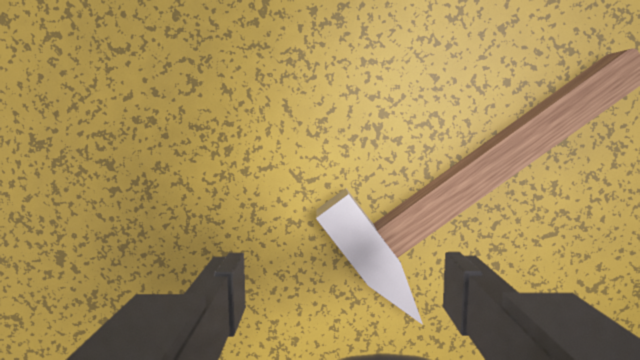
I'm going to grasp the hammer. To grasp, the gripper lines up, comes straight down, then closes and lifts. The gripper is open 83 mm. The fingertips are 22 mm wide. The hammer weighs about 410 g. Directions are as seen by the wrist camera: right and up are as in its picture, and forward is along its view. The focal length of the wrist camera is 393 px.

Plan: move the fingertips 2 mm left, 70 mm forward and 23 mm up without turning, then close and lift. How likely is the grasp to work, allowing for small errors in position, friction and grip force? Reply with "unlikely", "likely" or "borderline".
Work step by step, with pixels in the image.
Open fingertips: (264, 211) and (403, 210)
Their height above the table: 31 mm
Way in: clear.
Between the pads: nothing. They close 6 mm short of it.
Answer: unlikely

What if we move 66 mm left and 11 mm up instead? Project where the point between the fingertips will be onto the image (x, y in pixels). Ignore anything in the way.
(186, 255)

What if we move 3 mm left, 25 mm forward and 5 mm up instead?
(334, 255)

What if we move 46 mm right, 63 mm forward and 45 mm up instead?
(416, 175)

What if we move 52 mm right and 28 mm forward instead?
(446, 265)
